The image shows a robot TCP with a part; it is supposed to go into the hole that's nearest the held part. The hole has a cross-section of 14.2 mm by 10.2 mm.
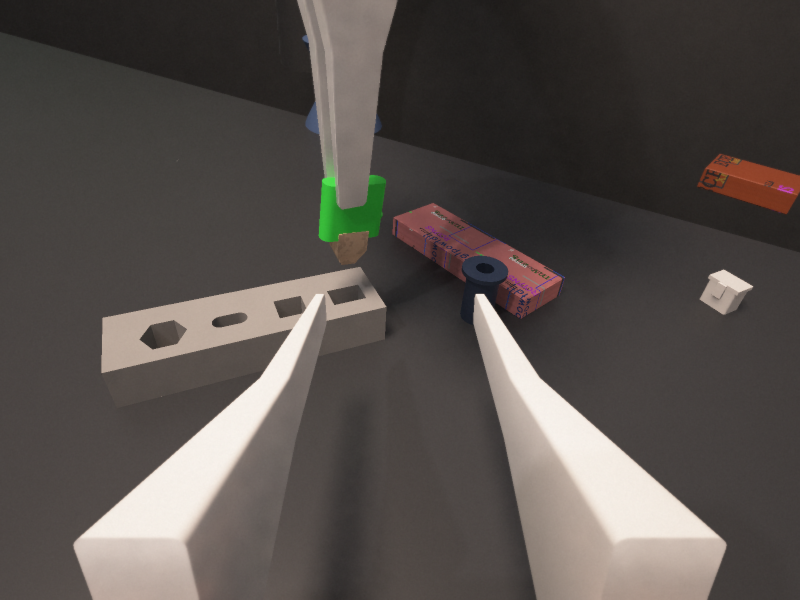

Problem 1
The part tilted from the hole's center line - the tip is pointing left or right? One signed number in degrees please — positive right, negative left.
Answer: -6
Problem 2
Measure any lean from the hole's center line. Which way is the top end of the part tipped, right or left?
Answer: It's tipped right.
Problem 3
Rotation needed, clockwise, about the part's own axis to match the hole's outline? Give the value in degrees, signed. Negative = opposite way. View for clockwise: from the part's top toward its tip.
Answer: 3
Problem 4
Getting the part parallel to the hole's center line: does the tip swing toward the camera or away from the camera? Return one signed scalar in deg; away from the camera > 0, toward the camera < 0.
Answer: 2
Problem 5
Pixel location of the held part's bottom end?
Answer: [346, 261]
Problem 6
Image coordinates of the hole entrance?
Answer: [346, 294]
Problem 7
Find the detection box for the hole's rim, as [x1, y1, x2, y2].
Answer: [326, 284, 366, 305]
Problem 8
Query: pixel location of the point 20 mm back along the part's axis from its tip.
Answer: [351, 217]
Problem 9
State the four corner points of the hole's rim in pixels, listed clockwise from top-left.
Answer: [326, 291], [358, 284], [366, 298], [334, 305]
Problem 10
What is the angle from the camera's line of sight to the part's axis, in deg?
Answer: 58 deg
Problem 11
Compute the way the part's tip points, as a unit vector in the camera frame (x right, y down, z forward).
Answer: [-0.15, 0.80, 0.58]
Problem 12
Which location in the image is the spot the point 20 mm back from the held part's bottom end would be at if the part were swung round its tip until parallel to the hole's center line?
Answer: [345, 217]
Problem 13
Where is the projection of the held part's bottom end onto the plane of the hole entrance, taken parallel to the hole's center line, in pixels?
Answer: [346, 295]
